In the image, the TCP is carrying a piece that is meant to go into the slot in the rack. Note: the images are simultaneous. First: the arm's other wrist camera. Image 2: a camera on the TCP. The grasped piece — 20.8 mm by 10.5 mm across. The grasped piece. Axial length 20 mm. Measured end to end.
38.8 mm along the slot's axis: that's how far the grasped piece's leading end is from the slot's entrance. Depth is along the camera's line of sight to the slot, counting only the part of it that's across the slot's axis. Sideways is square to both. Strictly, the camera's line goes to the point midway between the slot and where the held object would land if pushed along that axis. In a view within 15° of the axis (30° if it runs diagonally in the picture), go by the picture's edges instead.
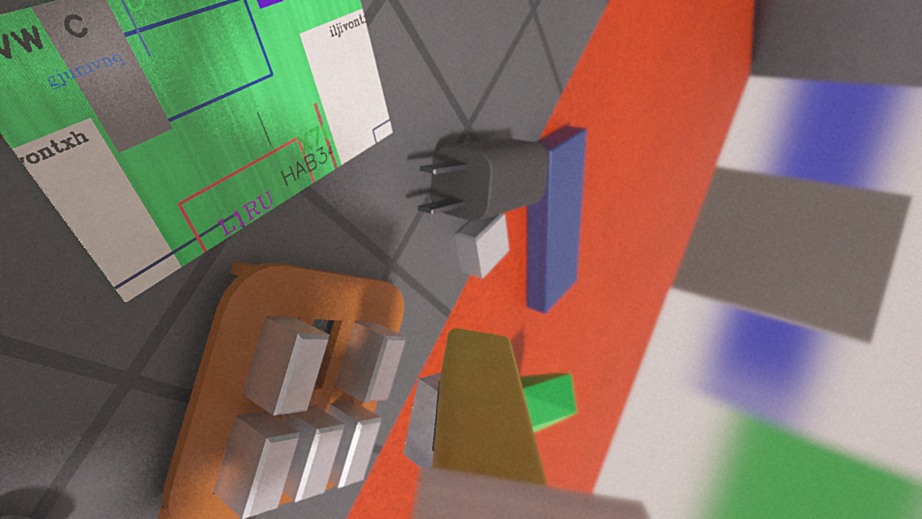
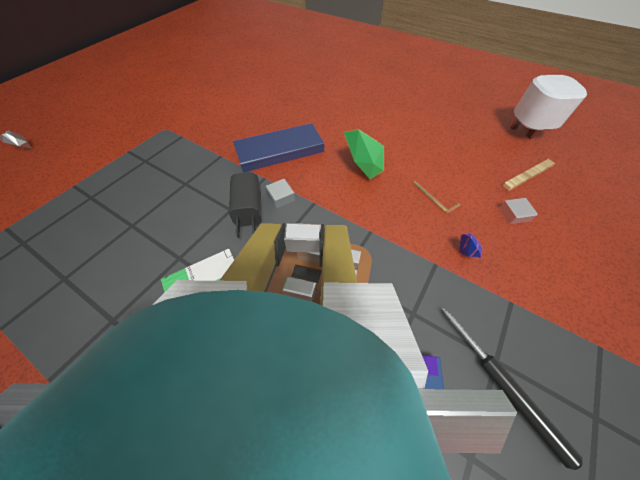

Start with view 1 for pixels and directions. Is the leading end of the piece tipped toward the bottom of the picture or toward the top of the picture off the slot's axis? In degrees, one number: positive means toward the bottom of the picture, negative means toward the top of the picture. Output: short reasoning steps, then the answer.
Leading end at (423, 409)
10 mm back along its center line: (451, 429)
If it were straight, that would be at (455, 426)
The difference has a component of 4.6 px toward the bottom of the picture
At about 4.32 px/mm, that's 4.6 / 4.32 = 1.1 mm
Its tail end leans asin(1.1 / 10) = 6° that way, so its leading end points toward the top of the picture
So: -6

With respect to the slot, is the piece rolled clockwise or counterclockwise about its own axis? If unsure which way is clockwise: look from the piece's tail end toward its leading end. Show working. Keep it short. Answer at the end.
Across its leading end, its midline runs from (417, 442) to (430, 375)
Matched to the slot, that would run from (411, 443) to (436, 375)
So it's rolled about 13° counterclockwise
So: Counterclockwise

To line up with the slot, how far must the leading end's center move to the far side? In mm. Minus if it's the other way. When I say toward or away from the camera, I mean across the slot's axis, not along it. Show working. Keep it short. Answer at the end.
View 1: leading end at (423, 409), slot at (318, 354)
View 2: leading end at (304, 245), slot at (306, 273)
Let g be the gap along the axis, d the offset away from view 1's camera, and s the offset downward in view 1
s ≈ -0.6 mm
In view 1 it looks 29.7 mm out along the axis: 0.74 g + 0.67 d = 29.7
In view 2 it looks 0.5 mm across the axis (right is positive): 0.68 d + 0.73 s = 0.5
Solving: g = 38.9 mm, d = 1.4 mm
So: -1.4

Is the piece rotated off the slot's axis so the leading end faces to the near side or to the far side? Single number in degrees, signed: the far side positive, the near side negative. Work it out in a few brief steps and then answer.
If it were straight, the piece would be seen about 60° from end-on
It's seen about 55° from end-on
Its tail end leans 60 - 55 = 5° to the near side, so its leading end points to the far side
So: +5
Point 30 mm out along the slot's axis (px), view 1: (394, 396)
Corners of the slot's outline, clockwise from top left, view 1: (314, 319), (342, 320), (322, 388), (292, 391)
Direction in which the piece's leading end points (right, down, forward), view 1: [-0.71, -0.30, 0.64]
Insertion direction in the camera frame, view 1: [-0.80, -0.26, 0.53]
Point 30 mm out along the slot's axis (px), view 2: (304, 254)
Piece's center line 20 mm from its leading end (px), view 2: (302, 231)
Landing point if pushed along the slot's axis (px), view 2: (307, 271)
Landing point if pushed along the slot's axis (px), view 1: (322, 354)
